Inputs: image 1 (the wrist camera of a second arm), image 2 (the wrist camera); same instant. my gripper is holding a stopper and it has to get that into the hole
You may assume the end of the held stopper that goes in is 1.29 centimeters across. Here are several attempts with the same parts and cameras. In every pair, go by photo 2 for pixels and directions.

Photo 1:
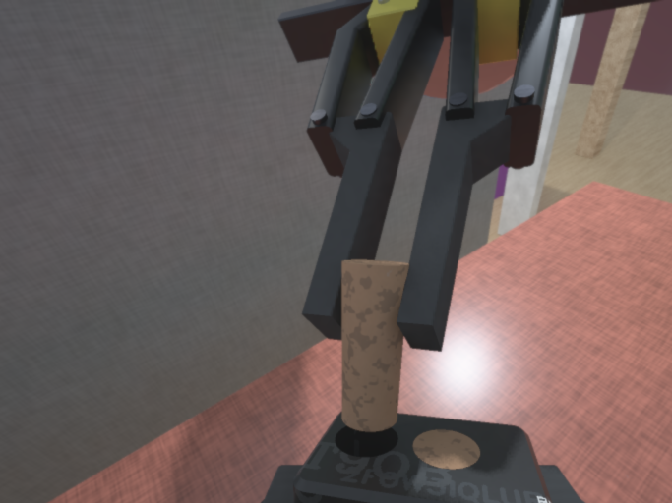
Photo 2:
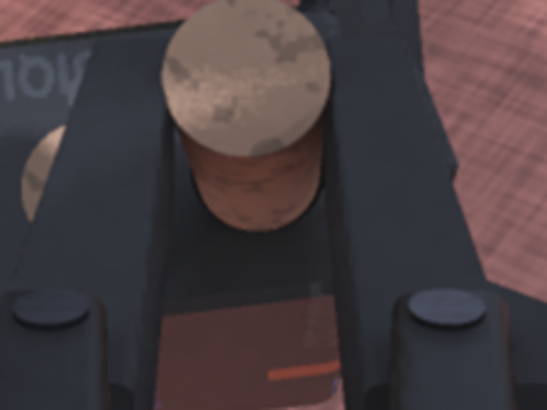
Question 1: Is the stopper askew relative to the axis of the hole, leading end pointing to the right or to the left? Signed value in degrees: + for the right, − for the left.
1.9
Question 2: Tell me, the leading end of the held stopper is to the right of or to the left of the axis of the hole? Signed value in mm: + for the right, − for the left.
-0.1
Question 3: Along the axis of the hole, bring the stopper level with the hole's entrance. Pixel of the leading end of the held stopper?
[257, 180]

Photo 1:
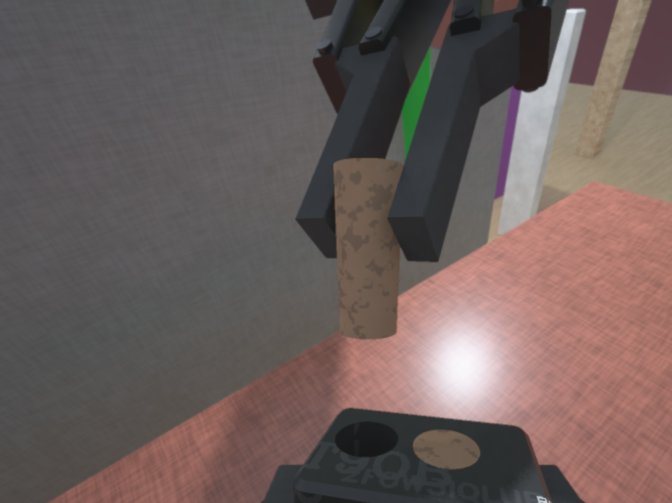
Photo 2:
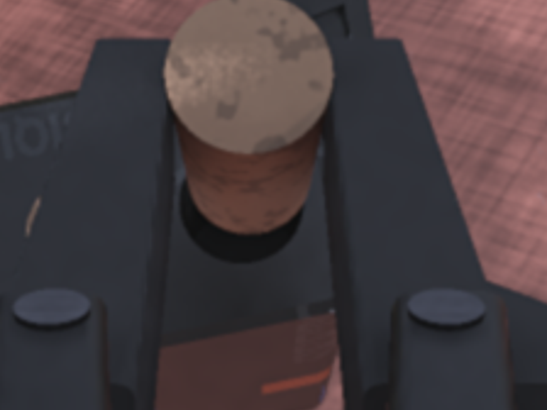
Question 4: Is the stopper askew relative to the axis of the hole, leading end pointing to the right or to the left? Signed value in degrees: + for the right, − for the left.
0.0
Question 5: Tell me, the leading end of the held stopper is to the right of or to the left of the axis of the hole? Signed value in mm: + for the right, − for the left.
0.9
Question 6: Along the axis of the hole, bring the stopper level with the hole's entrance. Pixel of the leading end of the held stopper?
[249, 225]

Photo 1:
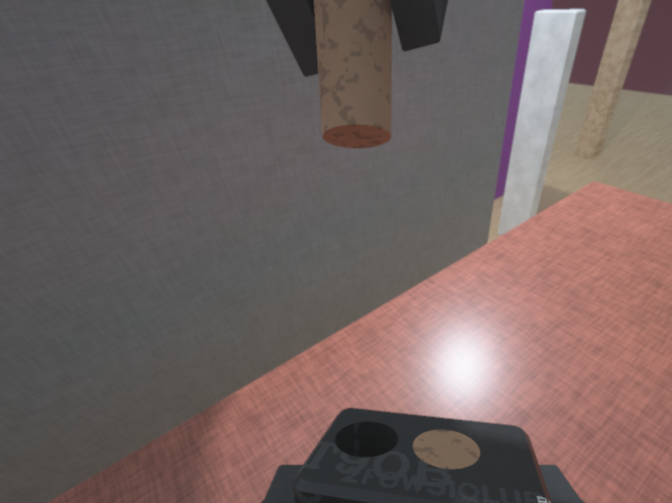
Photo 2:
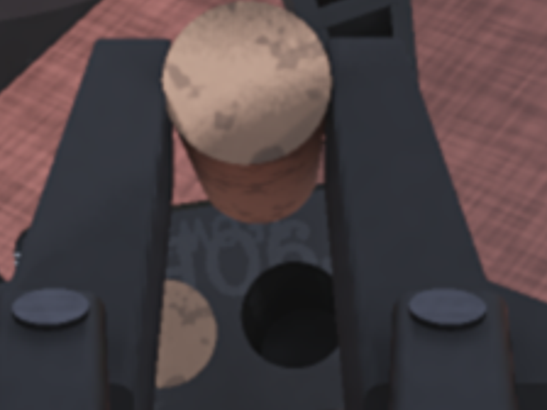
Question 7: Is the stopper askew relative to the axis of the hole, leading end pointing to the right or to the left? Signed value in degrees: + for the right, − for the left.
-2.9
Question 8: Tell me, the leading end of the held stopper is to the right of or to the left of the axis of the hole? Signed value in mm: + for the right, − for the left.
0.1
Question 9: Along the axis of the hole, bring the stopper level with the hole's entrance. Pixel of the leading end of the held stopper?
[294, 280]

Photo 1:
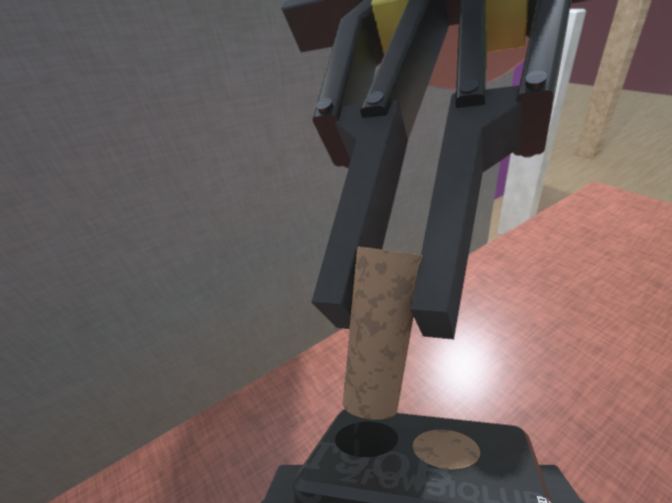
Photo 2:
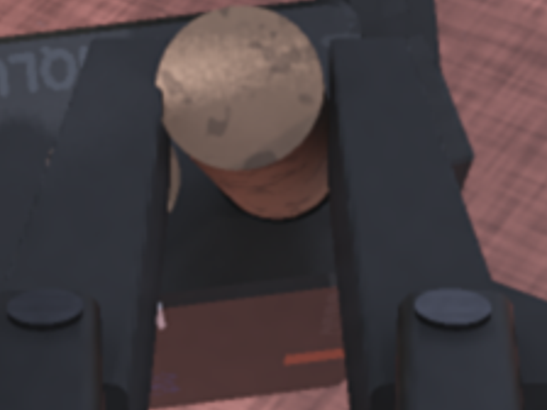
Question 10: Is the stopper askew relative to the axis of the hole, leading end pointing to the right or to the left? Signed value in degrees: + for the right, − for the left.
6.1
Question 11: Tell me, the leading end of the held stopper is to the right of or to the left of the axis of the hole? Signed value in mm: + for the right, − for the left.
-0.2
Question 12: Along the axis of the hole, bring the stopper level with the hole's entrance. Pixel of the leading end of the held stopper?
[276, 172]

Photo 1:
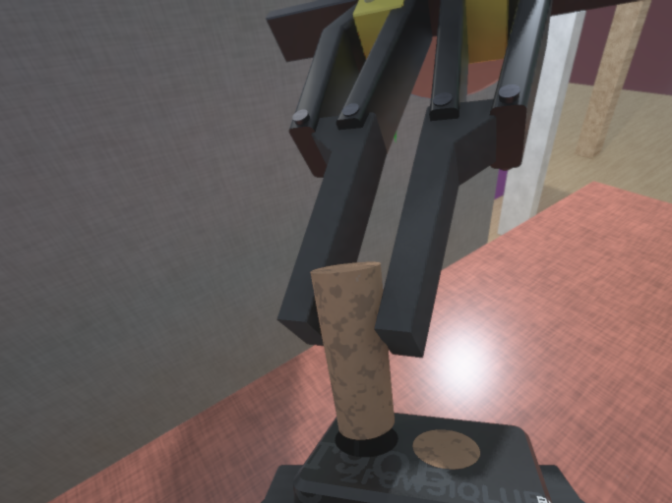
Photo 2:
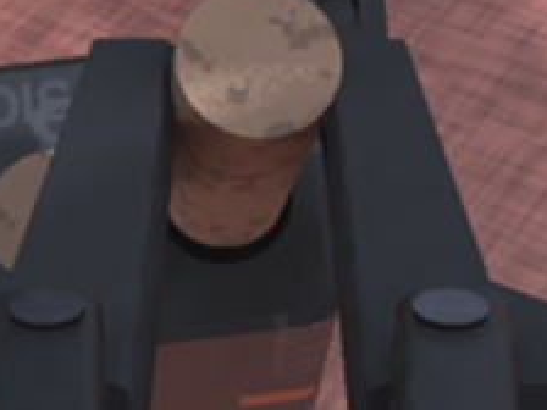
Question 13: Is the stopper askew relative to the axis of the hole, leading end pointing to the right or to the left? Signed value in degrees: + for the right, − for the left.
-5.6
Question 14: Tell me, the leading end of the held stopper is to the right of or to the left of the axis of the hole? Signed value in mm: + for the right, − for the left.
0.0
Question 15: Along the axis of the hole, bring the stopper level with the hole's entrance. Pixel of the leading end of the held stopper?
[224, 196]

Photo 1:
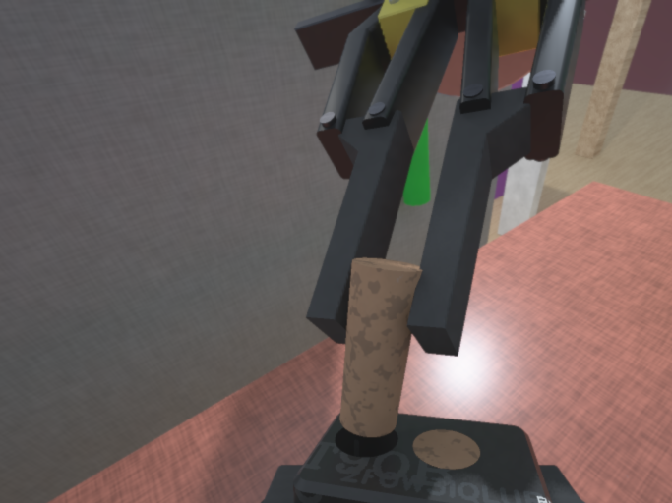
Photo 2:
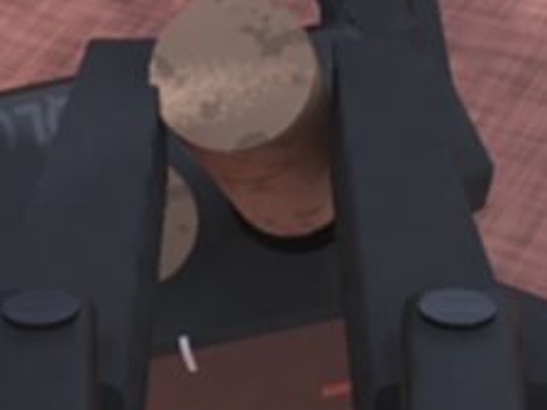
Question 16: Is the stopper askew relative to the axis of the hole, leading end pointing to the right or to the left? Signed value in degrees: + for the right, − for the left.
7.5
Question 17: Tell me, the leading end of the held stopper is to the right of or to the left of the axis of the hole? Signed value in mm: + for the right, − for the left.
-0.4
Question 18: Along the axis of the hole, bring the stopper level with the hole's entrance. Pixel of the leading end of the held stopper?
[291, 186]
